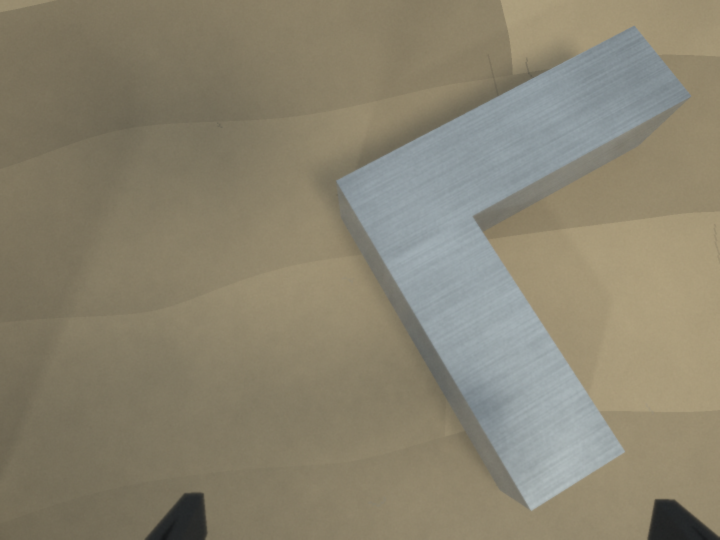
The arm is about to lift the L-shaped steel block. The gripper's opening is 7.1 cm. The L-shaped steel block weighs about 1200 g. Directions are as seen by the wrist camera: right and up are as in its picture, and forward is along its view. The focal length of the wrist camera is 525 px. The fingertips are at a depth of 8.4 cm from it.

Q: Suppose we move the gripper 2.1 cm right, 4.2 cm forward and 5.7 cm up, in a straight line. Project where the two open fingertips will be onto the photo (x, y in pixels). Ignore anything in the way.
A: (345, 194) and (641, 196)

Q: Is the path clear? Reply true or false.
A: true
